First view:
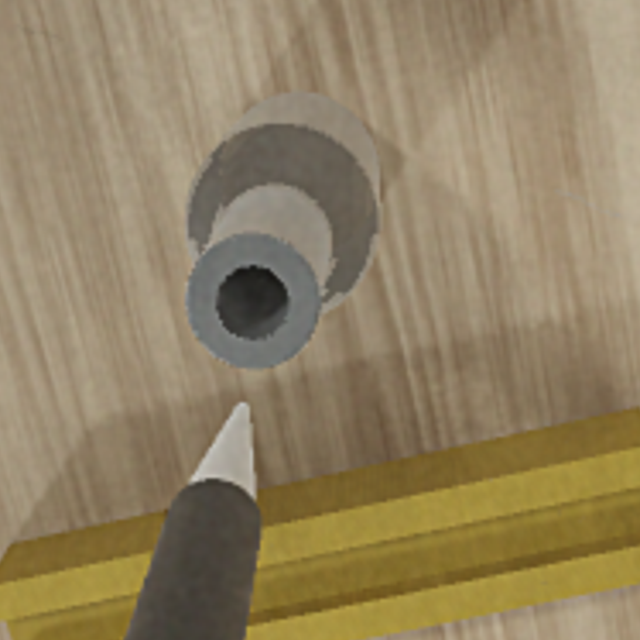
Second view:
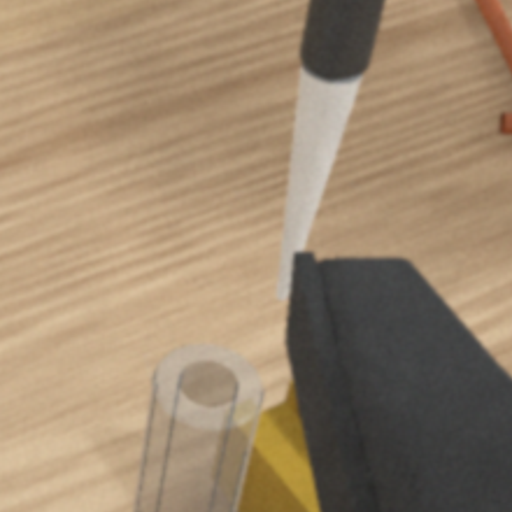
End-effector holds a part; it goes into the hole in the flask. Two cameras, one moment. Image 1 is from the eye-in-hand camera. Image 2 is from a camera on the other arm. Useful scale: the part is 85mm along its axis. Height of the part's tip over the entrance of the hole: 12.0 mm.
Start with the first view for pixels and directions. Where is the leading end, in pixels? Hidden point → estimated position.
(242, 408)

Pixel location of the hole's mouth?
(252, 303)

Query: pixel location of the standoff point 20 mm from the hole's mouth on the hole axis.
(234, 353)

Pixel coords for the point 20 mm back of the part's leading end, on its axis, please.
(225, 479)

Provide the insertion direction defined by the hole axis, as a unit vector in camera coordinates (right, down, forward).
[0.05, -0.37, 0.93]

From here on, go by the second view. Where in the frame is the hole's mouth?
(208, 383)

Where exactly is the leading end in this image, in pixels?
(281, 296)

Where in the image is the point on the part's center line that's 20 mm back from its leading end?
(314, 145)

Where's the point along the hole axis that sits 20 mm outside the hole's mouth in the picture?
(234, 250)

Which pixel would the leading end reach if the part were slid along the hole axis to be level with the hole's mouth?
(263, 372)

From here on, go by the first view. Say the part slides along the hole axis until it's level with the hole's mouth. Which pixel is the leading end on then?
(253, 374)

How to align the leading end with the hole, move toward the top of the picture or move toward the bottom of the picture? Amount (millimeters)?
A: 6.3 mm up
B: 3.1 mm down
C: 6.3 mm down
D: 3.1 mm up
A

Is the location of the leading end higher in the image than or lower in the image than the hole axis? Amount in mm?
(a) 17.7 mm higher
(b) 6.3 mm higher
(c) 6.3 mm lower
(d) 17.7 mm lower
c
